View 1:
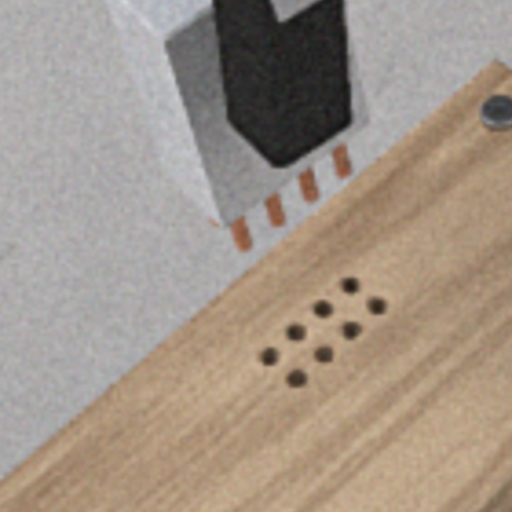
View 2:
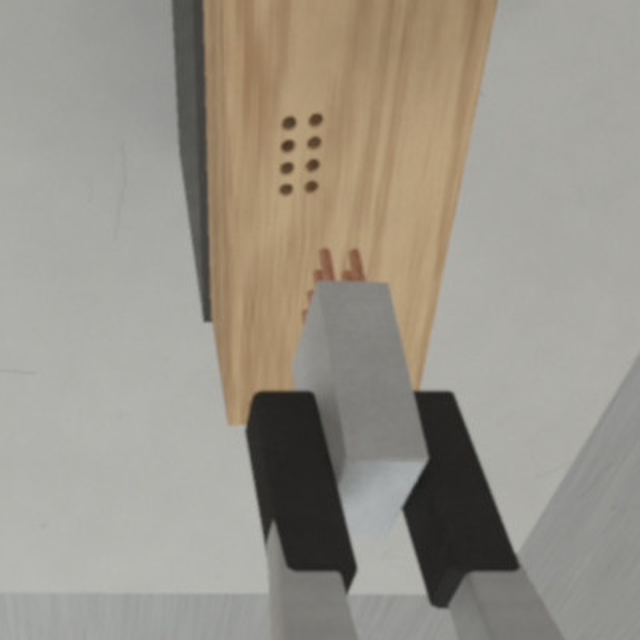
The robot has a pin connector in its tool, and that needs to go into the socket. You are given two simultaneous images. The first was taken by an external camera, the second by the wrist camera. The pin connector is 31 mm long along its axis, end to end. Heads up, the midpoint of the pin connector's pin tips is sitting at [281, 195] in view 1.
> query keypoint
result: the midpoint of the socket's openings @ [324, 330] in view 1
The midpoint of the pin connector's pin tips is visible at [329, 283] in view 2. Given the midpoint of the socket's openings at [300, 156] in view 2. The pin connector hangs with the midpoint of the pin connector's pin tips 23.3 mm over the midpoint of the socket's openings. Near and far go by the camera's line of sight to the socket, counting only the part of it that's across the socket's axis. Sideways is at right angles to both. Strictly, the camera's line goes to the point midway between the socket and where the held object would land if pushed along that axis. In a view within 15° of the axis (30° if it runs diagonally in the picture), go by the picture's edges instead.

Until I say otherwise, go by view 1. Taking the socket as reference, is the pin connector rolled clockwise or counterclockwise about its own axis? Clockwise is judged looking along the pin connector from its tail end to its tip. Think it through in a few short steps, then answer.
Across its tip, its midline runs from [226, 236] to [336, 156]
Matched to the socket, that would run from [232, 241] to [329, 151]
So it's rolled about 8° clockwise
Answer: Clockwise

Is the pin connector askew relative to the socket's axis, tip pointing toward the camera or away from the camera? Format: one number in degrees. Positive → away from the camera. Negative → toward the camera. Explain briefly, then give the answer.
Tip at [281, 195]
10 mm back along its center line: [261, 124]
If it were straight, that would be at [273, 120]
The difference has a component of 2.7 px toward the camera
At about 9.78 px/mm, that's 2.7 / 9.78 = 0.3 mm
Its tail end leans asin(0.3 / 10) = 2° that way, so its tip points away from the camera
Answer: 2

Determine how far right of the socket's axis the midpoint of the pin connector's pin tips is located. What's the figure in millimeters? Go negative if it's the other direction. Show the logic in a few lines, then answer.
Tip at [281, 195], socket at [324, 330]
Gap along the axis ≈ 23.3 mm
Pushed straight in, it lands at [298, 351]
Its miss has a component of 28.1 px left
Scale that way ≈ 11.14 px/mm
Offset = 28.1 / 11.14 = 2.5 mm
Answer: -2.5

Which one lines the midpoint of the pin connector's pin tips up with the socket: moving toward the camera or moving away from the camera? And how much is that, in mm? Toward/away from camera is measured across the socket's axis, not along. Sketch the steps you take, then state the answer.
View 1: tip at [281, 195], socket at [324, 330]
View 2: tip at [329, 283], socket at [300, 156]
Let g be the gap along the axis, d the offset away from view 1's camera, and s the offset to the right in view 1
s ≈ -2.5 mm
In view 1 it looks 11.4 mm out along the axis: 0.56 g + 0.83 d + 0.01 s = 11.4
In view 2 it looks 15.8 mm out along the axis: 0.57 g - 0.69 d - 0.44 s = 15.8
Solving: g = 23.4 mm, d = -2.0 mm
Answer: Away, 2.0 mm

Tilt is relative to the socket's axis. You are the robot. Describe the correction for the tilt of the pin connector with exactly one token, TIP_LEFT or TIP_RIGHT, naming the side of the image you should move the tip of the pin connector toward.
TIP_LEFT

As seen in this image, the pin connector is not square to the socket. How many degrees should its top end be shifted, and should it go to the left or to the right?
6 degrees, to the right

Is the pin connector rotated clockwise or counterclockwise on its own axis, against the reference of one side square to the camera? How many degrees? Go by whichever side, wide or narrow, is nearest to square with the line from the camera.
Counterclockwise, 25°
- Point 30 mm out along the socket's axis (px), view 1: [305, 123]
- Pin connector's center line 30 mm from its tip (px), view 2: [366, 488]
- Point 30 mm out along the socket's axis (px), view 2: [343, 299]
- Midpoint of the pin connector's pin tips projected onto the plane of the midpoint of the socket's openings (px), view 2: [298, 176]

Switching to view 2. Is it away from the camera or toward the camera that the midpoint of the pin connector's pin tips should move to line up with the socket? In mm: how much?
Toward, 3.1 mm
